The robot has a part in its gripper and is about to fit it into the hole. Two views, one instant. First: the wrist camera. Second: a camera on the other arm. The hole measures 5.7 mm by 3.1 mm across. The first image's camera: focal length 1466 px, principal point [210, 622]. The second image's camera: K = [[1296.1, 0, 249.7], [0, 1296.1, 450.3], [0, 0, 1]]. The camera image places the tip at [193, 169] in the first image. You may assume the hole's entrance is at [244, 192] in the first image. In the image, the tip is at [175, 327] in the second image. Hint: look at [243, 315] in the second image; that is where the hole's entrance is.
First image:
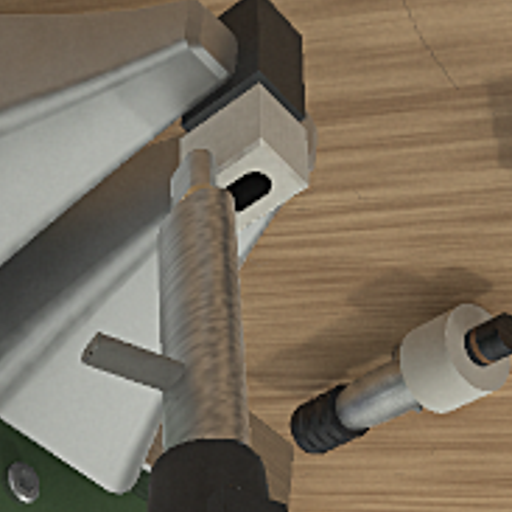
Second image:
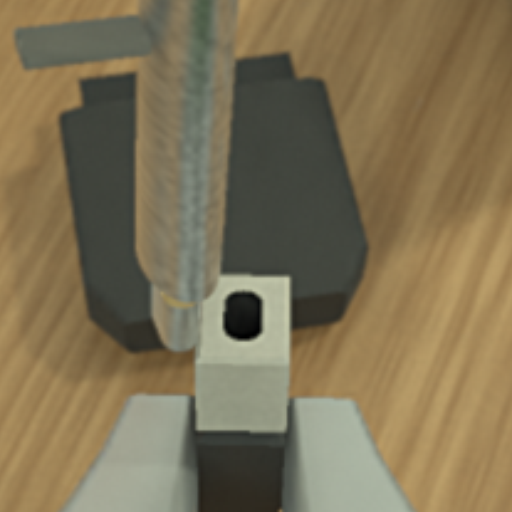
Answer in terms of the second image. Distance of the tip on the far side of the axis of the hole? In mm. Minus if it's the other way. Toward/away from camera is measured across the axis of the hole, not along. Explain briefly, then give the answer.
The second image: tip at [175, 327], hole at [243, 315]
The first image: tip at [193, 169], hole at [244, 192]
Let g be the gap along the axis, d the offset away from the second image's camera, and s the offset to the right in the second image
s ≈ -5.2 mm
In the second image it looks -1.0 mm out along the axis: 0.72 g + 0.7 d + 0.03 s = -1.0
In the first image it looks -2.1 mm out along the axis: 0.66 g - 0.49 d + 0.57 s = -2.1
Solving: g = 0.2 mm, d = -1.4 mm
=> -1.4
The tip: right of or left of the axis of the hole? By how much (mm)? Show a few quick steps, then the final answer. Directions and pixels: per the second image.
Tip at [175, 327], hole at [243, 315]
Gap along the axis ≈ 0.2 mm
Pushed straight in, it lands at [175, 329]
Its miss has a component of 68.5 px left
Scale that way ≈ 13.14 px/mm
Offset = 68.5 / 13.14 = 5.2 mm
=> left, 5.2 mm
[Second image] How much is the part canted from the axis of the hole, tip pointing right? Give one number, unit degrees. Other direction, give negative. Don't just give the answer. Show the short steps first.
Tip at [175, 327]
20 mm back along its center line: [183, 102]
If it were straight, that would be at [166, 103]
The difference has a component of 16.5 px right
At about 15.7 px/mm, that's 16.5 / 15.7 = 1.1 mm
Its rear end leans asin(1.1 / 20) = 3° that way, so its tip points left
=> -3
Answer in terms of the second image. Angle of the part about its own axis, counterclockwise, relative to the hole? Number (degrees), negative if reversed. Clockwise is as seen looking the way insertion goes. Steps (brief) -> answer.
Across its tip, its midline runs from [157, 330] to [192, 324]
Matched to the hole, that would run from [156, 326] to [193, 328]
So it's rolled about 19° counterclockwise
=> 19
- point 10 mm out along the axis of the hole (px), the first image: [245, 270]
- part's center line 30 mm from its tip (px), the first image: [205, 435]
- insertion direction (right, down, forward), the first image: [0.00, -0.84, 0.54]
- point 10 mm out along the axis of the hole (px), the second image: [245, 213]
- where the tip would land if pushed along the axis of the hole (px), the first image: [193, 167]
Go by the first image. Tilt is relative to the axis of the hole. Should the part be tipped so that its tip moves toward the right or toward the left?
Its tip should move toward the right.
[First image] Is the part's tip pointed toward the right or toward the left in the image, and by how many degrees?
Toward the left, 2°
